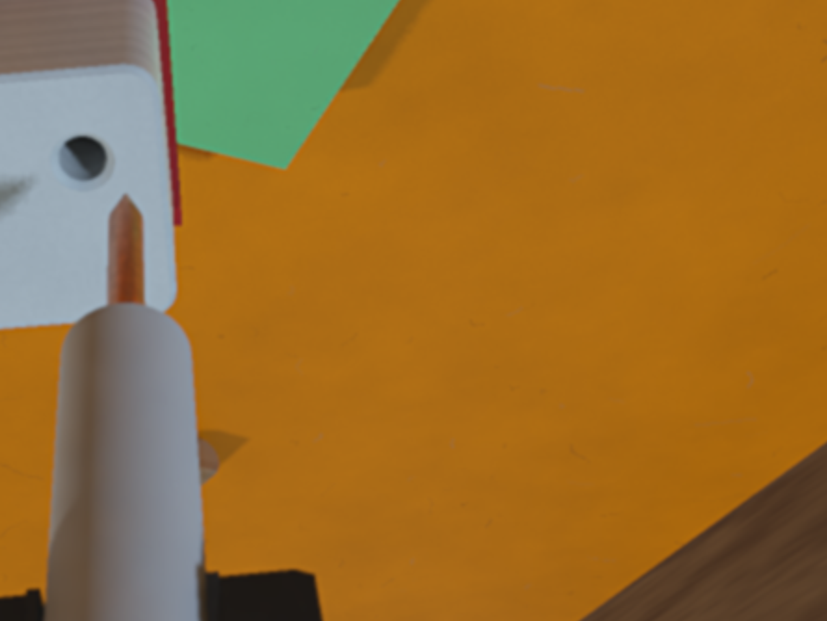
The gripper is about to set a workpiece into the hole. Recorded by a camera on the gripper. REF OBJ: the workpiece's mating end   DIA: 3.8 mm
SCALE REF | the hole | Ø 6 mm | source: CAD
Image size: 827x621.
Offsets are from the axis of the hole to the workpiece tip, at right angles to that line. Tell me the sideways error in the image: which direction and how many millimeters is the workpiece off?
Right, 5.1 mm
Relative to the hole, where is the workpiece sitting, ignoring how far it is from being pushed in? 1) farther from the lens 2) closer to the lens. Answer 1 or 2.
2
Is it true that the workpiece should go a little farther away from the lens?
Yes
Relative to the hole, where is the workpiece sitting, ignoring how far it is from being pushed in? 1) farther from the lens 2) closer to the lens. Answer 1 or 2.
2
